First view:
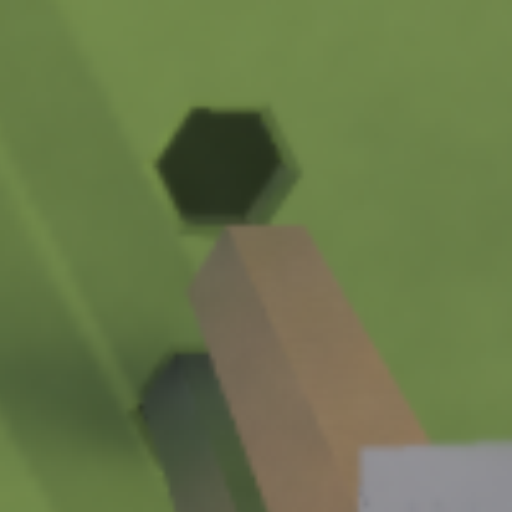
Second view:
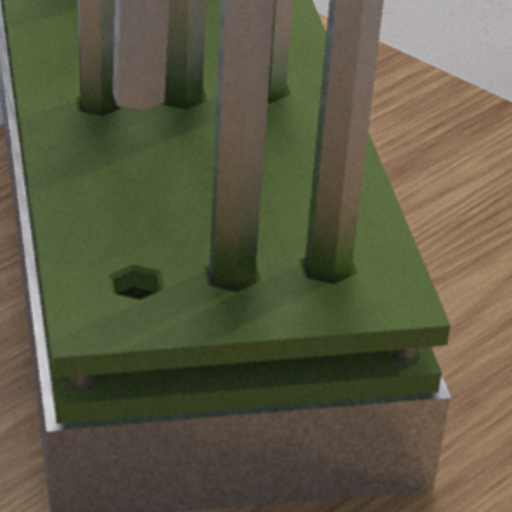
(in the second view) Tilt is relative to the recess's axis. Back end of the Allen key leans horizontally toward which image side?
Right
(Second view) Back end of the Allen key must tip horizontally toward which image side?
Left
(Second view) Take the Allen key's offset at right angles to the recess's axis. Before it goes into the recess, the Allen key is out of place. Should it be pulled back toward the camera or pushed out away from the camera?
Pushed out
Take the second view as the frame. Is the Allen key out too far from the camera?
No
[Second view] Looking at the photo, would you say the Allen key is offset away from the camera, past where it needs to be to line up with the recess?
No
